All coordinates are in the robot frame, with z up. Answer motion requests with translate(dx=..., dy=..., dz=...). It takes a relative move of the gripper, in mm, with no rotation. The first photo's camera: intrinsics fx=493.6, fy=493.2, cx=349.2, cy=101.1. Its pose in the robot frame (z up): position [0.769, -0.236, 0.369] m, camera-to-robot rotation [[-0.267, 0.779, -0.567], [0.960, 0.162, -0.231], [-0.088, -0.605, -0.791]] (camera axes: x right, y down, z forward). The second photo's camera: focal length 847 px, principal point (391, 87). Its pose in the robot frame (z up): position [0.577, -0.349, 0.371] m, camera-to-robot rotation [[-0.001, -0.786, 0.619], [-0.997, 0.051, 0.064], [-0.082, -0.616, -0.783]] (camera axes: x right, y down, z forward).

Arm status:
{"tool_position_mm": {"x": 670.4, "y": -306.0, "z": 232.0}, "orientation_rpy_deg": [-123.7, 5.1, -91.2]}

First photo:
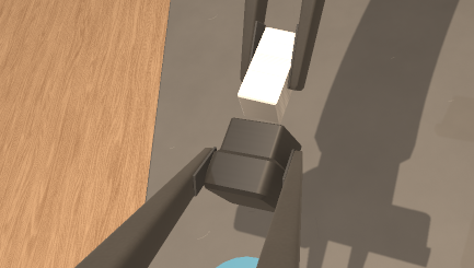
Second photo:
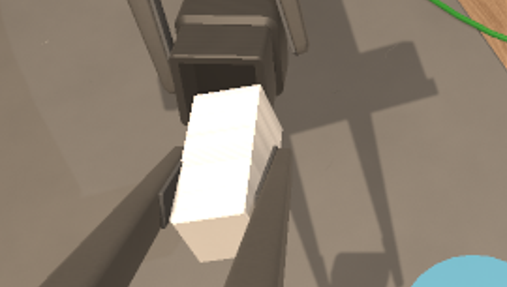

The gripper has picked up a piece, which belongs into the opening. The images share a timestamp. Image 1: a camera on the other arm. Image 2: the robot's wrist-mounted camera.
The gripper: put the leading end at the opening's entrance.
translate(dx=6.6, dy=5.4, dz=-2.2)
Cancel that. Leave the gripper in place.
translate(dx=0.0, dy=0.0, dz=0.0)
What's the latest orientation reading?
[-123.7, 5.1, -91.2]
